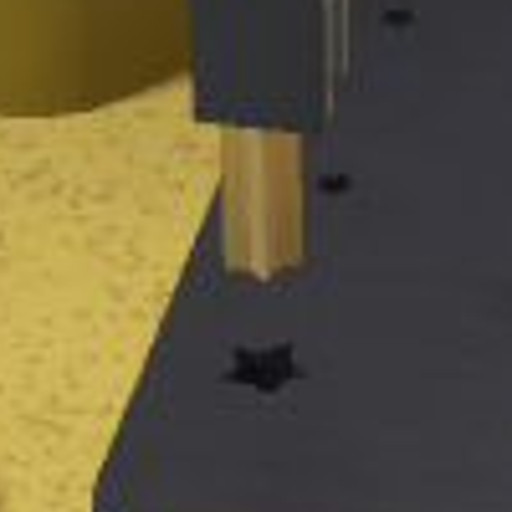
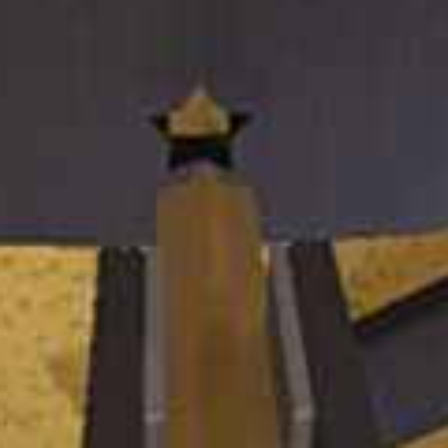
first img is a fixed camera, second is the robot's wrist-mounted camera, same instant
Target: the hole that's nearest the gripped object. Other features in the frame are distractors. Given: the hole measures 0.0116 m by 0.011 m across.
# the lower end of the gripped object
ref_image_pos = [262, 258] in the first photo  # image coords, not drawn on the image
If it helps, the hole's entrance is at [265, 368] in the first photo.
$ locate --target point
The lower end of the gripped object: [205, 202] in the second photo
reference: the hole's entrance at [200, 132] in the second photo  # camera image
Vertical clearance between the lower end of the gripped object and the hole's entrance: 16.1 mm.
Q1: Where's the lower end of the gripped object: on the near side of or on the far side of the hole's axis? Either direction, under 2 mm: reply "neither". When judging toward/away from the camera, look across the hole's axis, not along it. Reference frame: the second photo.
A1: neither
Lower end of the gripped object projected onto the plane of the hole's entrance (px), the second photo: [200, 132]
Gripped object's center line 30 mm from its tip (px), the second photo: [217, 383]
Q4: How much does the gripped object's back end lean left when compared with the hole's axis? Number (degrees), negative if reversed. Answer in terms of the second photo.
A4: 0
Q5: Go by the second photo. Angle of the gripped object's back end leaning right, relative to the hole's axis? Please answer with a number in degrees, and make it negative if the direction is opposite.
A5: 0
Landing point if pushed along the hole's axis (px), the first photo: [265, 368]
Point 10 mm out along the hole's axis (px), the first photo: [263, 301]
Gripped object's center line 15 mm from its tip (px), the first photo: [259, 153]
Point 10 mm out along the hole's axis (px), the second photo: [203, 174]
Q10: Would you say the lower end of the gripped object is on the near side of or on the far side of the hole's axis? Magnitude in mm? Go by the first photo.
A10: 0.0 mm
